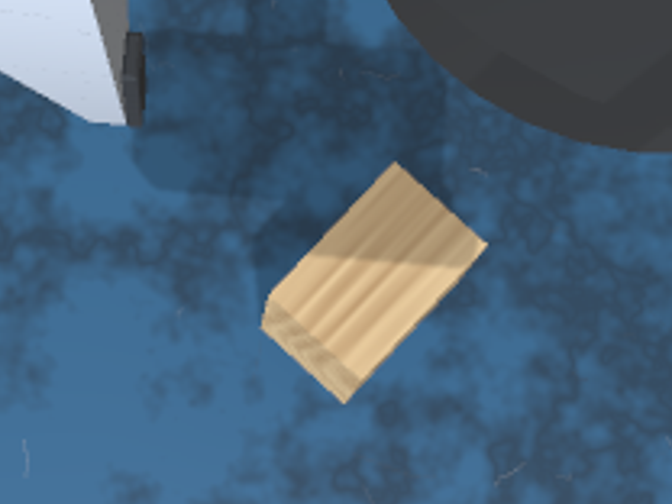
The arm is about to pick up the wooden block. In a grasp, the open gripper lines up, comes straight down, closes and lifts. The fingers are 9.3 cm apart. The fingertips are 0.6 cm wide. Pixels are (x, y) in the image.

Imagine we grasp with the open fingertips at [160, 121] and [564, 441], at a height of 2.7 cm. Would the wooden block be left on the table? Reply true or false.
false
